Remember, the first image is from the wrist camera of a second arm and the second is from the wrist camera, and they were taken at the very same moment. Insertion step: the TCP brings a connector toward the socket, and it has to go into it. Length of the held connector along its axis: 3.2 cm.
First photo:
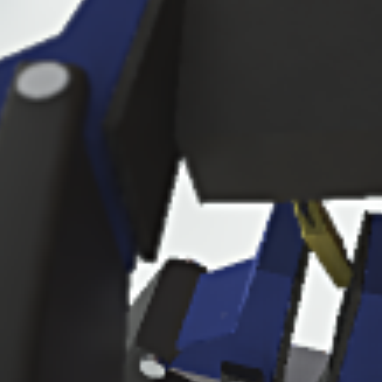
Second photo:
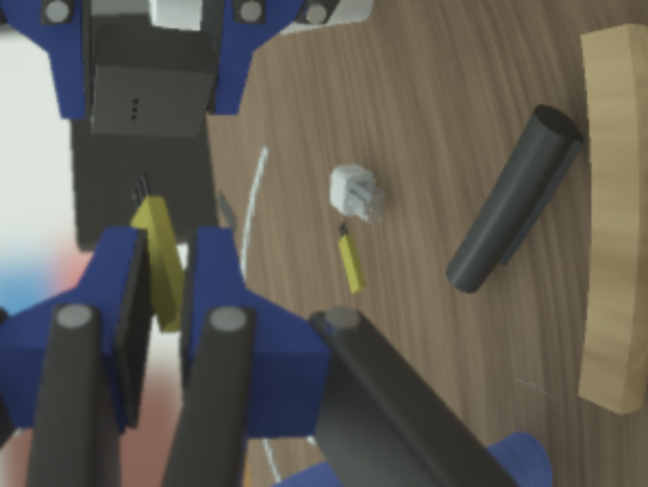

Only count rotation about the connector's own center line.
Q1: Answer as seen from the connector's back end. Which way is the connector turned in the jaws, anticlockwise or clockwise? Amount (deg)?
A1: 27.6° clockwise
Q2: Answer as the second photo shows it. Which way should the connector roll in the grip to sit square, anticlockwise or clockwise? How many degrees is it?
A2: 27.6° anticlockwise
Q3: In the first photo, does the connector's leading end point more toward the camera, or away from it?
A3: toward
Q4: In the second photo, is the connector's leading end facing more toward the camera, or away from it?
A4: away
